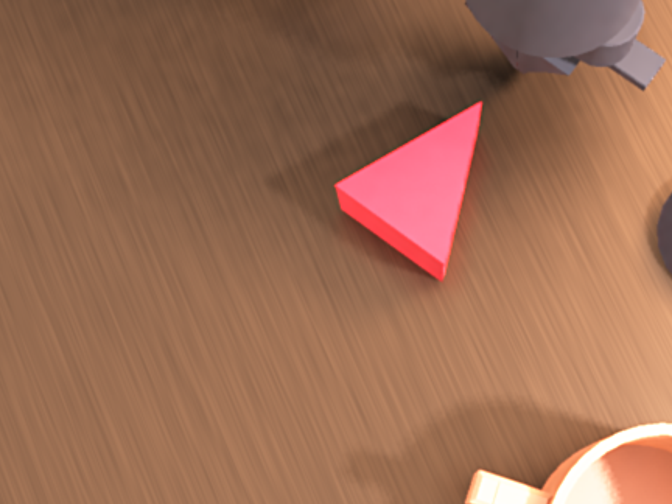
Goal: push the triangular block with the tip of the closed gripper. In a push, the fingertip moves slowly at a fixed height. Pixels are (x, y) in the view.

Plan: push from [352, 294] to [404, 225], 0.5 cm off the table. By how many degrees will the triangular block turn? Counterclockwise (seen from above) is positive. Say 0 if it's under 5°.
0
